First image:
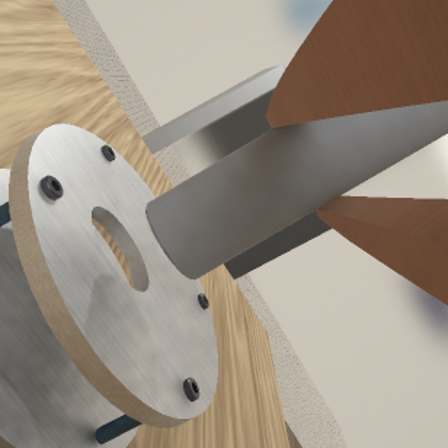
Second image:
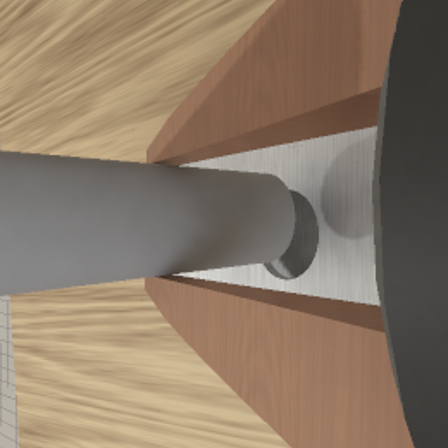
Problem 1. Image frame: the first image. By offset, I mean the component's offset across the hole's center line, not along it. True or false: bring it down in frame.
False
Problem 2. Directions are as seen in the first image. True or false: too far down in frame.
True
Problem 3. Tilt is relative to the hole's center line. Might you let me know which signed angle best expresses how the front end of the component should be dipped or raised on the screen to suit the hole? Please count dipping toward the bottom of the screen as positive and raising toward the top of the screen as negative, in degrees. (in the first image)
-2°
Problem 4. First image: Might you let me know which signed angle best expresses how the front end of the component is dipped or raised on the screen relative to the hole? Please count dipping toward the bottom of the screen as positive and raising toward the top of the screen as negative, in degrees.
+2°
